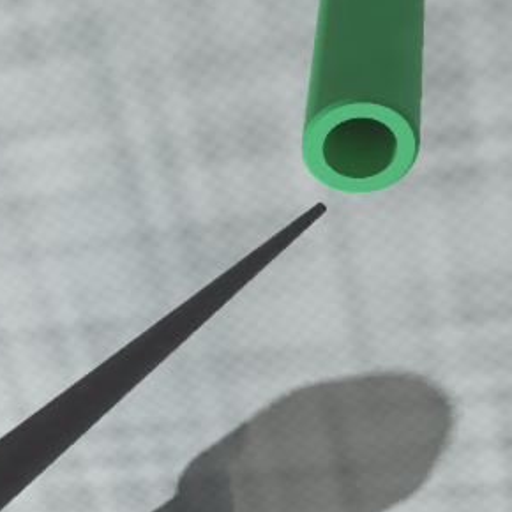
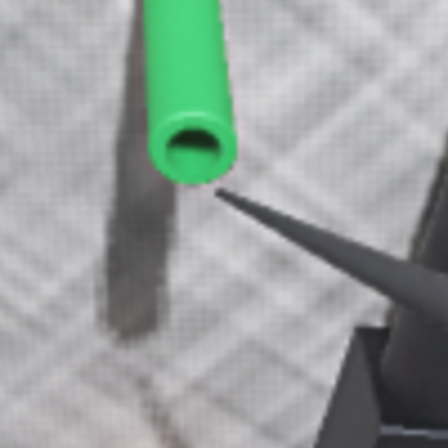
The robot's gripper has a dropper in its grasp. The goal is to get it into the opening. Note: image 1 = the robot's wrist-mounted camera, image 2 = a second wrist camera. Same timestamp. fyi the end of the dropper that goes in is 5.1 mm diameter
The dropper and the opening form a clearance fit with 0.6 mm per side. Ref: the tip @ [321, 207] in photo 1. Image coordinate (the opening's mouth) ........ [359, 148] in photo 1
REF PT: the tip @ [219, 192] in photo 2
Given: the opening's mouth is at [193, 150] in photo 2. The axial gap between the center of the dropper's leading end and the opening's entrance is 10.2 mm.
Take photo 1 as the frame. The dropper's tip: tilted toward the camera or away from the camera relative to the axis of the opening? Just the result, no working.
Toward
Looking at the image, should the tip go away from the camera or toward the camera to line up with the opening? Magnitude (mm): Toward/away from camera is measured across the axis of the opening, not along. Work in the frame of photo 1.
0 mm
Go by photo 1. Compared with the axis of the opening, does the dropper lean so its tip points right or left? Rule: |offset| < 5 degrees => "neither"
Right
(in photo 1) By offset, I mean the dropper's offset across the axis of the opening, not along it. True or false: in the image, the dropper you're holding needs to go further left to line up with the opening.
False
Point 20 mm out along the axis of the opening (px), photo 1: [349, 272]
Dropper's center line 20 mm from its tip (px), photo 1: [177, 326]
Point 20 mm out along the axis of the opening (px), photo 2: [203, 261]
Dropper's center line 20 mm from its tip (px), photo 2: [313, 239]
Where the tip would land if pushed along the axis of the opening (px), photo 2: [213, 139]
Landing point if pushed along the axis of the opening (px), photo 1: [327, 147]
